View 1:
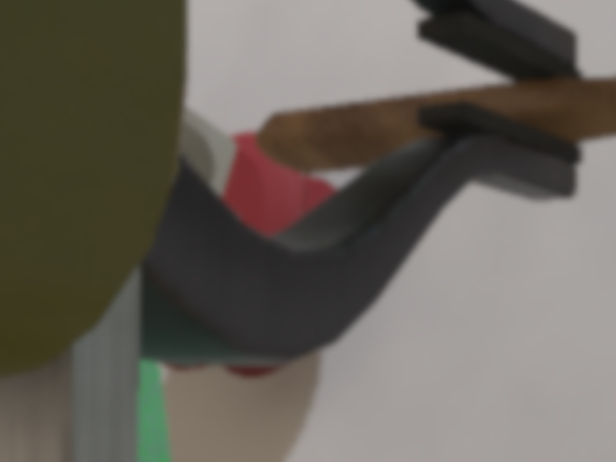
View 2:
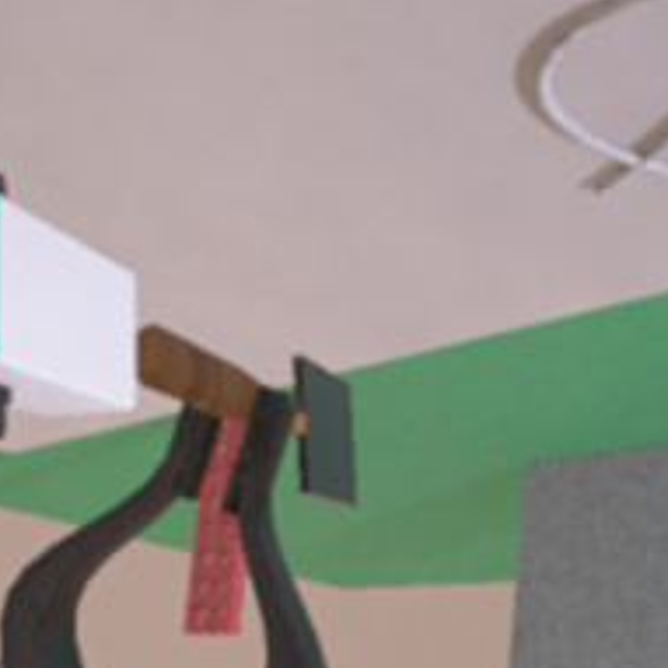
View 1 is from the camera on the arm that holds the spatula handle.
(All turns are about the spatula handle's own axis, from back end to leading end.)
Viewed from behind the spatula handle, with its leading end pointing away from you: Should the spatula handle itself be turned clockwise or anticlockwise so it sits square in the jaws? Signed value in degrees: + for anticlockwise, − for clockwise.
22

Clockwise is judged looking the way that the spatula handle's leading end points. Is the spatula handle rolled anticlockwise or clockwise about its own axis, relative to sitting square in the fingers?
clockwise
